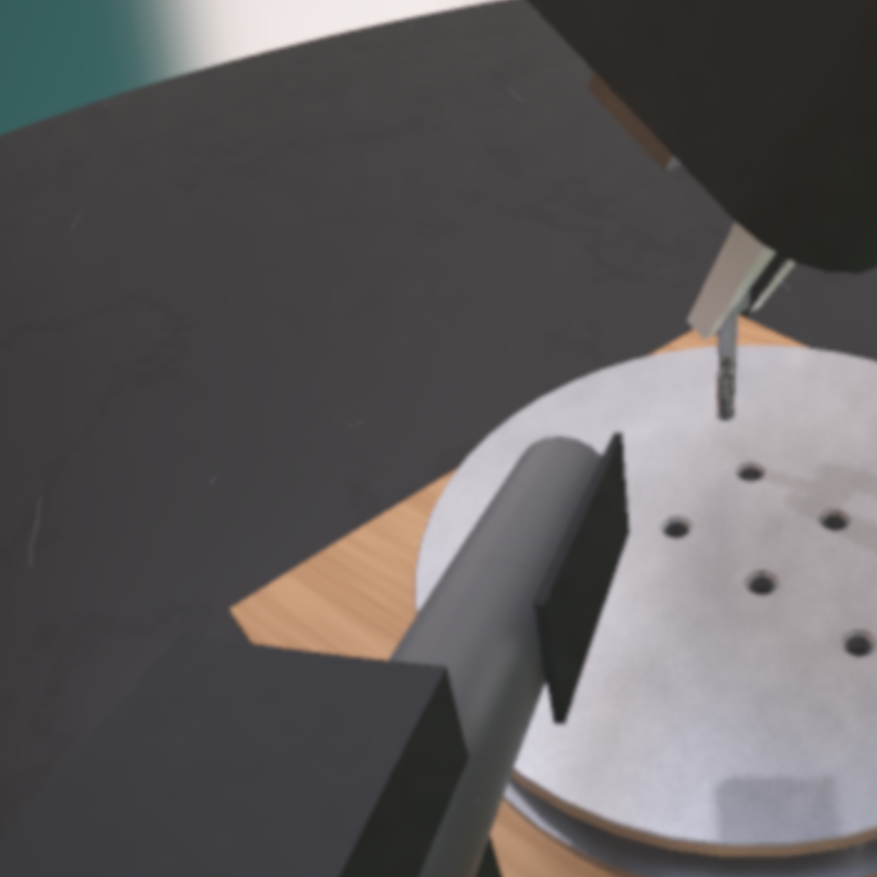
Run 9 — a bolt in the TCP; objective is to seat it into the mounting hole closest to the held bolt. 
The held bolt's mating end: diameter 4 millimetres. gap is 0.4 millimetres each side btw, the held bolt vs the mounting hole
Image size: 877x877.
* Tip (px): [724, 415]
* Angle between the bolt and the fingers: 29°
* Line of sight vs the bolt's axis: 52°
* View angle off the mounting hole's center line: 49°
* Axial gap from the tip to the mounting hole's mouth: 12.8 mm
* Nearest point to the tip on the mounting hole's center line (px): [750, 423]
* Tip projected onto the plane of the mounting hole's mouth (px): [725, 463]
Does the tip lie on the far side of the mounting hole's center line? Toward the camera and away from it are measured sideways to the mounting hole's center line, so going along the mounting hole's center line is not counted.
Yes
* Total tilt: 2°
